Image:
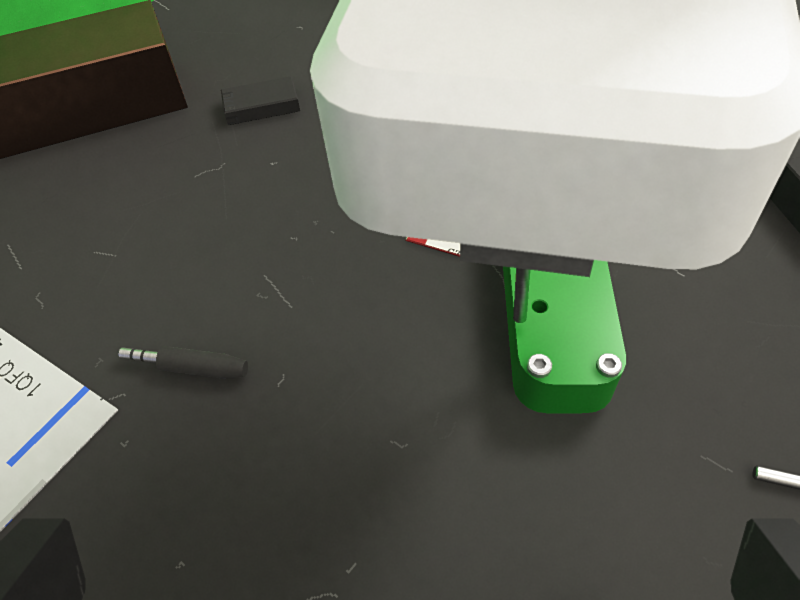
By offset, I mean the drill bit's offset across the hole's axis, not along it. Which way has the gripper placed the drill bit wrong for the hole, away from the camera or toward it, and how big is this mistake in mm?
Toward the camera, 8.0 mm.

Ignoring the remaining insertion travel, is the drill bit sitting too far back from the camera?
No.

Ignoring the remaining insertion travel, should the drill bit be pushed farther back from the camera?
Yes.

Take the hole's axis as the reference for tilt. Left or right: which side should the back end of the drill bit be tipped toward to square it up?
Right

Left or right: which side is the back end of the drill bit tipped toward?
Left

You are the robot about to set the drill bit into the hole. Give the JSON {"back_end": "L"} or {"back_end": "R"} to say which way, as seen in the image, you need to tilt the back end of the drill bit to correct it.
{"back_end": "R"}

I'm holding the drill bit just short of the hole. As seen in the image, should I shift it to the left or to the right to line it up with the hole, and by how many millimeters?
To the right, 5.0 mm

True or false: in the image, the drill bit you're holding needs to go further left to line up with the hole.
False

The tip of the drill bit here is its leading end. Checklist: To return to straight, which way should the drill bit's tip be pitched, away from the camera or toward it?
The tip should be pitched 6° away from the camera.

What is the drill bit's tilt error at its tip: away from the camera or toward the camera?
The tip is off by 6° toward the camera.
